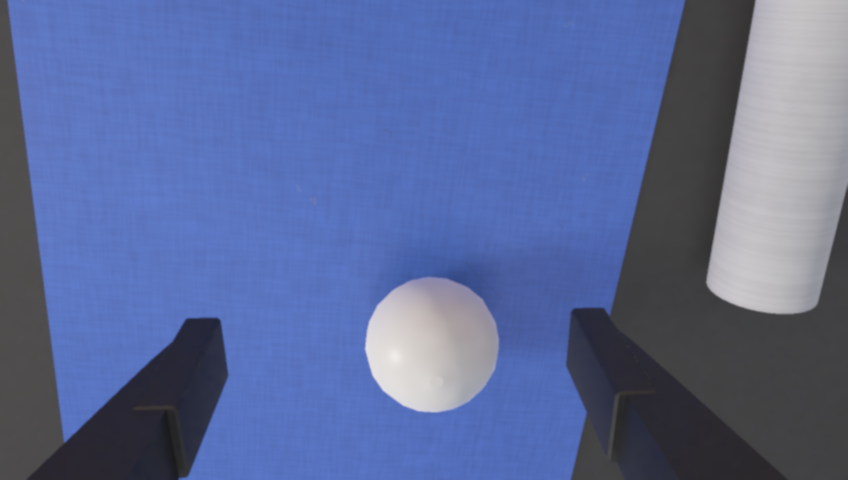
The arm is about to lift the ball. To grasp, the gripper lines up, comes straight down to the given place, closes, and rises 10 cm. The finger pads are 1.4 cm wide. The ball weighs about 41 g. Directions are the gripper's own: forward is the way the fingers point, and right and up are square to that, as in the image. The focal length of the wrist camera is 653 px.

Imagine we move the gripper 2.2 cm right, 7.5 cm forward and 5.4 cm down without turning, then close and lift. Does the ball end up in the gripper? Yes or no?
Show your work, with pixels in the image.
Open fingertips: (346, 363) and (563, 357)
Their height above the table: 2.9 cm
Way in: clear.
The fingers overlap it by 2.1 cm from their tips.
Width at the pads: 4.9 cm
Once gripped, the pads press on it about 10° from head-on.
Weight: about 41 g
Center of mass: (432, 343), 0.5 cm horizontally from the middle of where it's gripped
The pads can hold that.
Answer: Yes

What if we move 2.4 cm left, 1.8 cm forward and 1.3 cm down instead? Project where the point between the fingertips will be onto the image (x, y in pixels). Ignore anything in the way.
(311, 352)

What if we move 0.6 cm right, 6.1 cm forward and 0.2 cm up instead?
(414, 239)

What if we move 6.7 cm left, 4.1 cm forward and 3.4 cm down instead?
(187, 374)

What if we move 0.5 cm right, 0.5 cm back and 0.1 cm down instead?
(418, 356)
